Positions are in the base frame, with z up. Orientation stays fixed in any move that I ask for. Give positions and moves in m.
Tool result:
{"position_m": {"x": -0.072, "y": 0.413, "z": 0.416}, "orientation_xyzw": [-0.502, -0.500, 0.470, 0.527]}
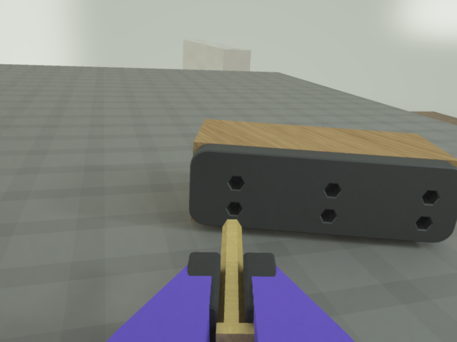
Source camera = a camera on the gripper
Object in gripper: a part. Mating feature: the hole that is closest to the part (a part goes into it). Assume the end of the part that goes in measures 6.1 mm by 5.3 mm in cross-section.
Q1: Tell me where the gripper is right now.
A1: {"x": -0.072, "y": 0.413, "z": 0.416}
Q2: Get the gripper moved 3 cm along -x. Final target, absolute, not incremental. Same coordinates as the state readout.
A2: {"x": -0.102, "y": 0.413, "z": 0.416}
